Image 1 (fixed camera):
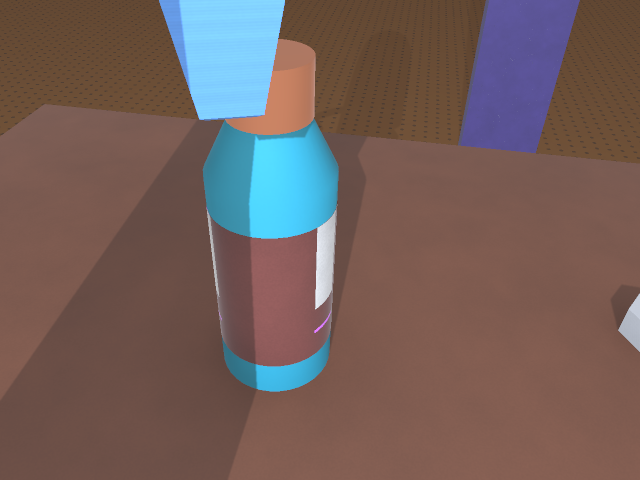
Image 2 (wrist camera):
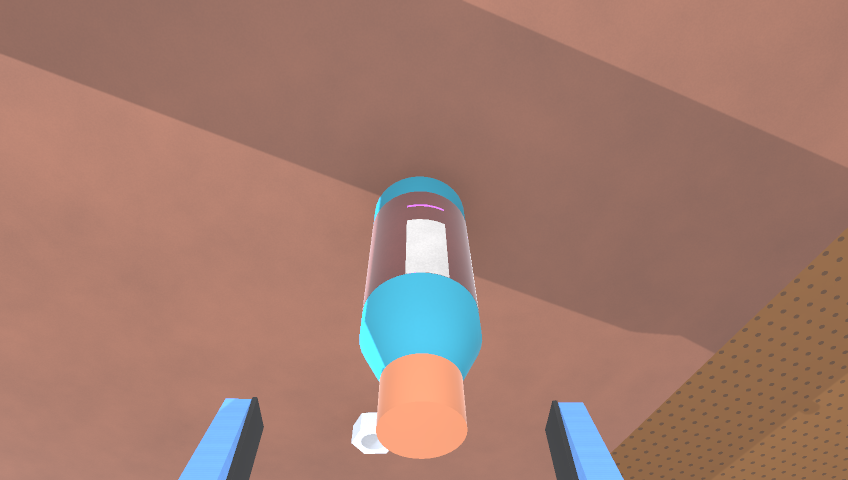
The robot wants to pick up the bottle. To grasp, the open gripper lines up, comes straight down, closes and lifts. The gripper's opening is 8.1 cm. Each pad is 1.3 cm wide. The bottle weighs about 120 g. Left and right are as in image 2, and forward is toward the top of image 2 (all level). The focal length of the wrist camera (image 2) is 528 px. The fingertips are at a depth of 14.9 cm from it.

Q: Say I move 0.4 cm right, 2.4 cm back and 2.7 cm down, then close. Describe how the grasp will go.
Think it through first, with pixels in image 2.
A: Open fingertips: (304, 392) and (535, 394)
Their height above the table: 10.4 cm
Way in: clear.
The fingers overlap it by 2.2 cm from their tips.
Width at the pads: 2.7 cm
Once gripped, the pads press on it about 20° from head-on.
Weight: about 120 g
Center of mass: (420, 284), 0.9 cm horizontally from the middle of where it's gripped
The pads can hold that.
Answer: It's held firmly, and lifts cleanly.

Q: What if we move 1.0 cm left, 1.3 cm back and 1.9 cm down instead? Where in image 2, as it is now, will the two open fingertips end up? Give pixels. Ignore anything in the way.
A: (249, 390) and (499, 393)

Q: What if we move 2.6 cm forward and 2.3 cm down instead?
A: (264, 287) and (543, 292)

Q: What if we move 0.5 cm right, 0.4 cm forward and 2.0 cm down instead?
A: (290, 349) and (552, 353)

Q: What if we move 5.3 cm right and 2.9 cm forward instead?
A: (455, 333) and (772, 338)
